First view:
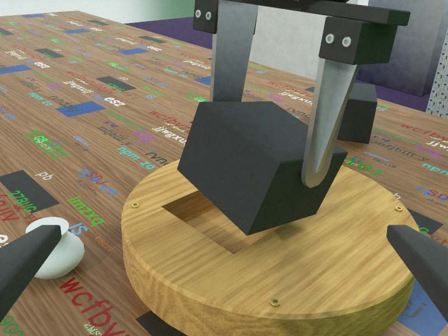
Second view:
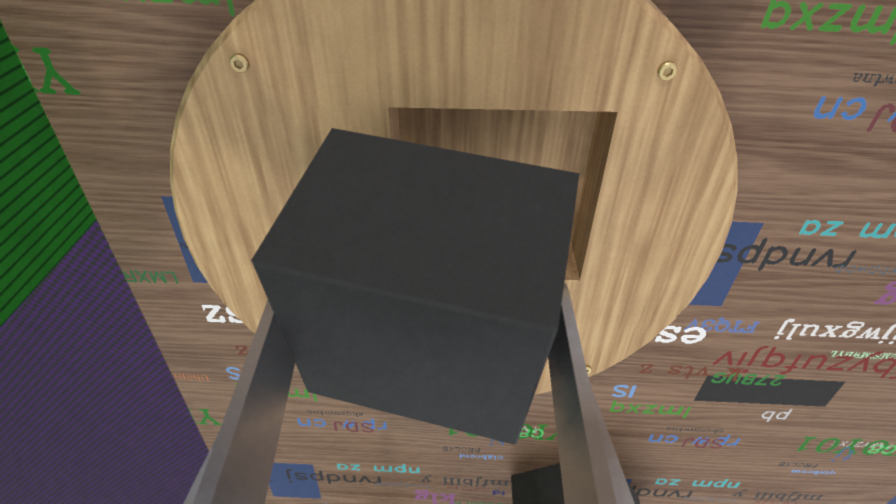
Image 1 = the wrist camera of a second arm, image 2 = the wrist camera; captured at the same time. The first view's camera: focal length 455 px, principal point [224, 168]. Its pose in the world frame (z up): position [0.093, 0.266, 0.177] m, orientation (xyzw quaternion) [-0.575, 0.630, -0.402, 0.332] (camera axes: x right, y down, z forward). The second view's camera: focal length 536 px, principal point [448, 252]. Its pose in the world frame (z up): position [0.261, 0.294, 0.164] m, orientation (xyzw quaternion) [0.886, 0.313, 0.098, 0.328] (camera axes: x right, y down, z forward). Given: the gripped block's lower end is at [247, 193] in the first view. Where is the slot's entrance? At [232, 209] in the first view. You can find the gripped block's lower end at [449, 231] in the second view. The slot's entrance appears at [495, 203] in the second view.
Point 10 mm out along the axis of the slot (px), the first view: [233, 195]
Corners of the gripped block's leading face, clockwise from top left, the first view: [178, 170], [247, 161], [313, 214], [246, 235]
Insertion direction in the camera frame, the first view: [-0.04, 0.89, 0.46]
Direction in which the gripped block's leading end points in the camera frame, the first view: [-0.32, 0.83, 0.45]
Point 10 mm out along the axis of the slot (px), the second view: [496, 223]
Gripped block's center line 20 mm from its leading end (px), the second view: [430, 288]
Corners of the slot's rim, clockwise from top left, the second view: [388, 107], [617, 111], [579, 280], [400, 275]
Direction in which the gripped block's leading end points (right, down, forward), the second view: [0.24, -0.75, 0.61]
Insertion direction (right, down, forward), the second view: [0.03, -0.64, 0.77]
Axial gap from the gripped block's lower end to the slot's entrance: 19.2 mm
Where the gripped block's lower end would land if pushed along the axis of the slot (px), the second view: [451, 192]
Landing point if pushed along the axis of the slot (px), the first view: [244, 221]

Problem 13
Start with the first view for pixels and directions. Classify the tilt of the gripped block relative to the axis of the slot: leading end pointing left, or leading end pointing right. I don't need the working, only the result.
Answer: Left

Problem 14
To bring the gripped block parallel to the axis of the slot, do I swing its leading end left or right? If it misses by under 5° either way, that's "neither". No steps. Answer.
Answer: Right

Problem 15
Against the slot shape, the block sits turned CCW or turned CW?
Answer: CW

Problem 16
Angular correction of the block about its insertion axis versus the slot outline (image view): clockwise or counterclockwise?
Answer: counterclockwise

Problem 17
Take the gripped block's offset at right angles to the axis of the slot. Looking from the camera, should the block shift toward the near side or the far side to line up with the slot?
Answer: Far side

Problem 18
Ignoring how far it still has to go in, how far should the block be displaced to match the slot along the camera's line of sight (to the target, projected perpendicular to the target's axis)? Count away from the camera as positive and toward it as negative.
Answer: +11.9 mm

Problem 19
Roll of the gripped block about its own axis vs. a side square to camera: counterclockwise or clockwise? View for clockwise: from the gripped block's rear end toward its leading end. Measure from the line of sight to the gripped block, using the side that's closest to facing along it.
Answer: Clockwise

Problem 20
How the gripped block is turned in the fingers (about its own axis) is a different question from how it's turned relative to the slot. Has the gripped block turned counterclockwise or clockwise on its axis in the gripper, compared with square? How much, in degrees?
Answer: 1° clockwise

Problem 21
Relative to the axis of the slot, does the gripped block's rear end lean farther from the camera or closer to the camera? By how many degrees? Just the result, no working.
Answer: 0°

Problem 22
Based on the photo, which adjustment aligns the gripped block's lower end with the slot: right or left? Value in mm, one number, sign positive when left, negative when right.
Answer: +7.8

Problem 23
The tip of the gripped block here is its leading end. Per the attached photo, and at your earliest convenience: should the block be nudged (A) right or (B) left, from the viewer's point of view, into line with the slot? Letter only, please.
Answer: B

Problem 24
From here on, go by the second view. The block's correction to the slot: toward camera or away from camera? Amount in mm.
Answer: Away from camera, 4.4 mm.

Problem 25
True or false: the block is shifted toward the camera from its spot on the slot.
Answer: True
